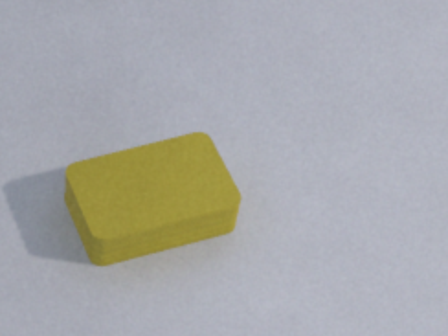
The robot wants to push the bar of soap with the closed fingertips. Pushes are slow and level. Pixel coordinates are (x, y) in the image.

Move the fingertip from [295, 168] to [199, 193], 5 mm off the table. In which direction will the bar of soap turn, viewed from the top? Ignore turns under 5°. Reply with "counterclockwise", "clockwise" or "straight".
straight
